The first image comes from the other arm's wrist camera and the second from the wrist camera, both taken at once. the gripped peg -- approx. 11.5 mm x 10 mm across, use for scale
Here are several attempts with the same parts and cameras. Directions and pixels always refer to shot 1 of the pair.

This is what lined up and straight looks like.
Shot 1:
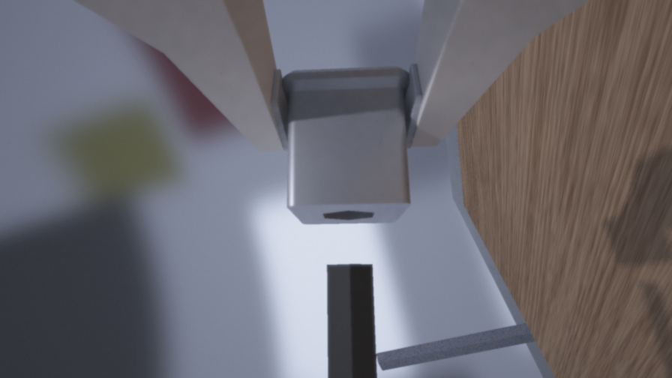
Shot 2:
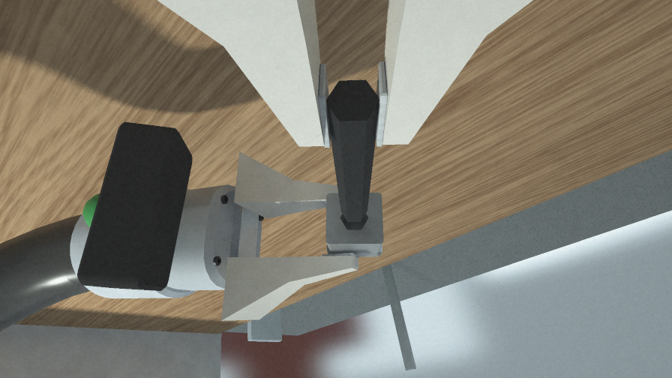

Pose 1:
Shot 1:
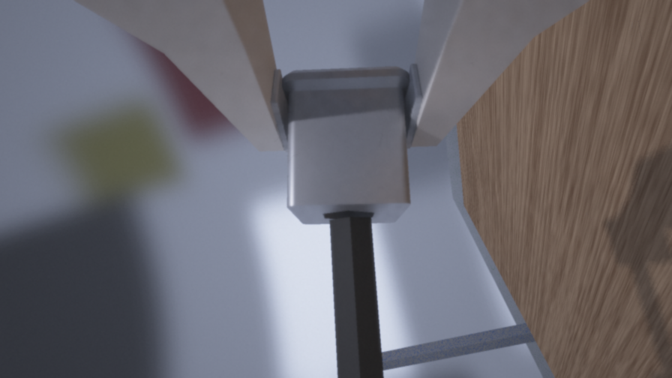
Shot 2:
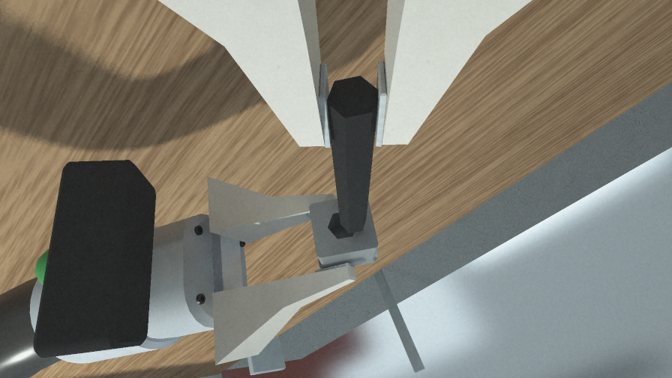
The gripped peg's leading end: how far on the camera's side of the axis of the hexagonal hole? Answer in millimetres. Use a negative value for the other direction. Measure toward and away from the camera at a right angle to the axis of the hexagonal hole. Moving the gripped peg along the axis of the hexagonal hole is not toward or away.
-5
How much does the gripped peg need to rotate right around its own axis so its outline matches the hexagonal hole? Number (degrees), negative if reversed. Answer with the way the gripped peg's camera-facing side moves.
2.2
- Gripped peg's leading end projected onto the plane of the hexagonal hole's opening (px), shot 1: (350, 218)

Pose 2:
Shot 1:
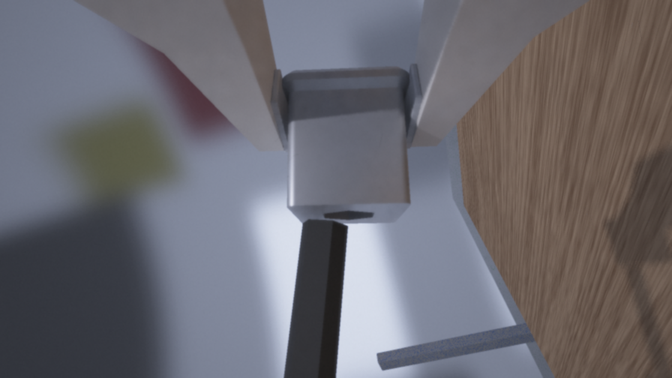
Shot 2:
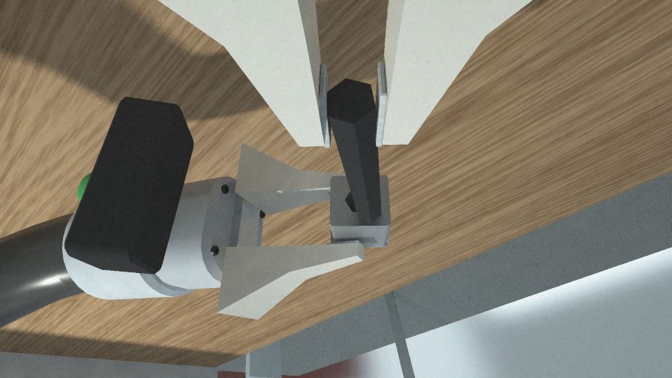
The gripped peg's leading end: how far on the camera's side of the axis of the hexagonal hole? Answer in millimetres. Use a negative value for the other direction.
-4
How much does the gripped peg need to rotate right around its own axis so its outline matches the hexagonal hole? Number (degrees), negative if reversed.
-22.0
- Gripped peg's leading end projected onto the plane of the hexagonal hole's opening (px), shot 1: (325, 218)
